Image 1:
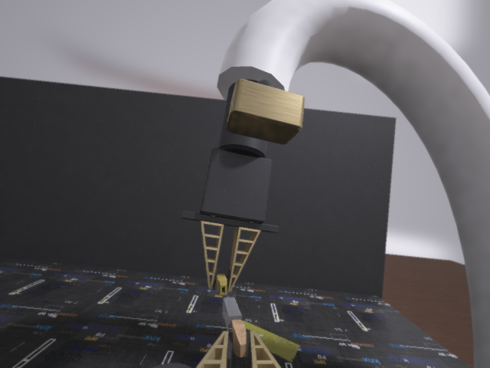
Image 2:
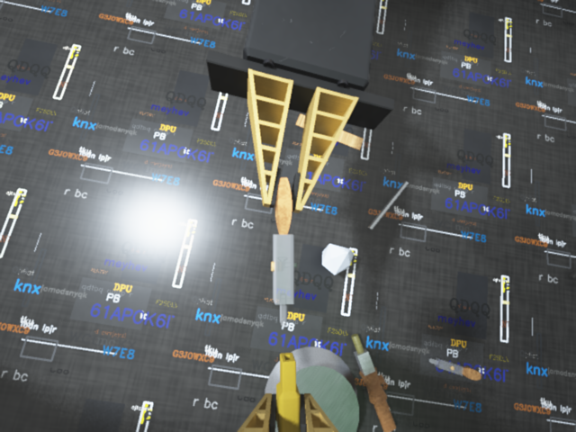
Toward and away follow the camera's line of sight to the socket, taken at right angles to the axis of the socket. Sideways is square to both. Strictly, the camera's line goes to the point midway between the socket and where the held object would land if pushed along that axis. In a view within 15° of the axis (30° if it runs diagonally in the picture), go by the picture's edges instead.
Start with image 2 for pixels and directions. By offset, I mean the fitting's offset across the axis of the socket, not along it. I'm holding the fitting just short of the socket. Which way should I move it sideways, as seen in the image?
Right.
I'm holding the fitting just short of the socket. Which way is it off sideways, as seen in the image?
Left.
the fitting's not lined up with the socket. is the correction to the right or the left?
to the right
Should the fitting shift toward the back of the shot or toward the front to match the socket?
Toward the front
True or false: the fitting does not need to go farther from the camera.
True
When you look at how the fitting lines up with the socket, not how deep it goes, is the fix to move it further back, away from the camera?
No
